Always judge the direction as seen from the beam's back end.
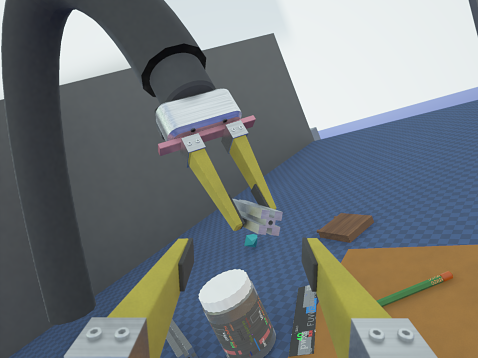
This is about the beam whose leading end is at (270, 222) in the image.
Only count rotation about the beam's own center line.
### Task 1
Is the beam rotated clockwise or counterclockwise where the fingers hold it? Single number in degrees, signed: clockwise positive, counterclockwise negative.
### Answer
-28
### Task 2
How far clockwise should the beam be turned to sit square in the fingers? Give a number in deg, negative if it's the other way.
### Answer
28
